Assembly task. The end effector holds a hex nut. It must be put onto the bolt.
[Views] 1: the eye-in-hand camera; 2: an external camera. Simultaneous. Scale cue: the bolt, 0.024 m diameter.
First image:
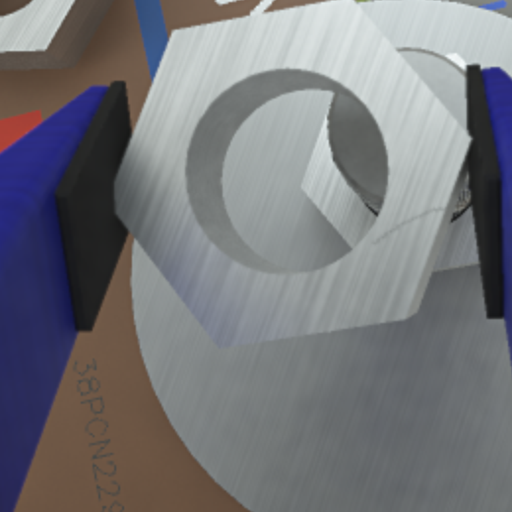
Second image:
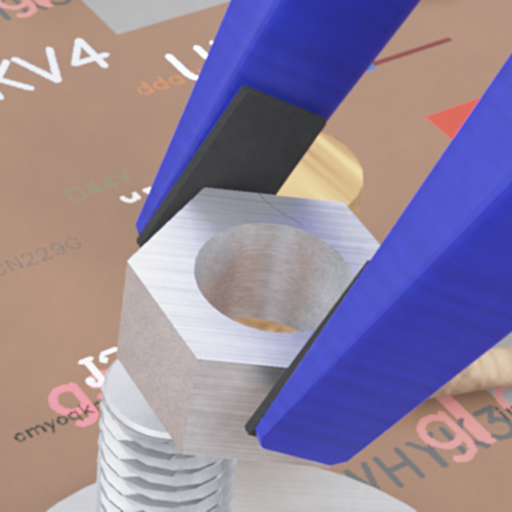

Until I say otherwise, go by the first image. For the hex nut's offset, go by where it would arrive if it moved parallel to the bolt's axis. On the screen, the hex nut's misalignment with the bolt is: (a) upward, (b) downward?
(b) downward
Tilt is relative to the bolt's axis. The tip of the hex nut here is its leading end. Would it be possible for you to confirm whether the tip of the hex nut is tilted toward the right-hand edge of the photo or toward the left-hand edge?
It is tilted toward the right-hand edge.
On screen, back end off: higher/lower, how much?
Lower, 2°
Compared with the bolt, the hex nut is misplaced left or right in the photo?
Left
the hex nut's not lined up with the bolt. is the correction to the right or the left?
to the right
